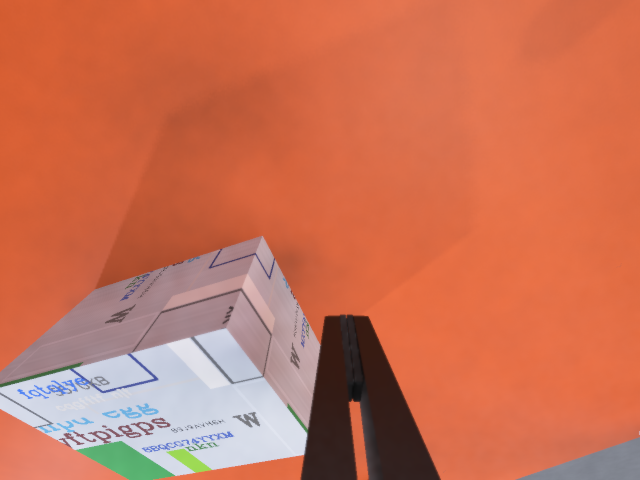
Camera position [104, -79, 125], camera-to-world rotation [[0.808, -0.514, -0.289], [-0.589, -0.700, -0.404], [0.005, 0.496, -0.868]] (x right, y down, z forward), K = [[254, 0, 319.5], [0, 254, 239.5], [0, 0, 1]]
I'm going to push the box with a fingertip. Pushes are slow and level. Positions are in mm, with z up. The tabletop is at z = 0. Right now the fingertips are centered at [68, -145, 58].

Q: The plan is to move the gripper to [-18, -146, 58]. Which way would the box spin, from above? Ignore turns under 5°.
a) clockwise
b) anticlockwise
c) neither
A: c

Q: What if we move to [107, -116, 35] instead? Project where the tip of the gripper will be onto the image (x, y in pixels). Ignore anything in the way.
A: [386, 185]

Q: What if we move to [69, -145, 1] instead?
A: [336, 245]
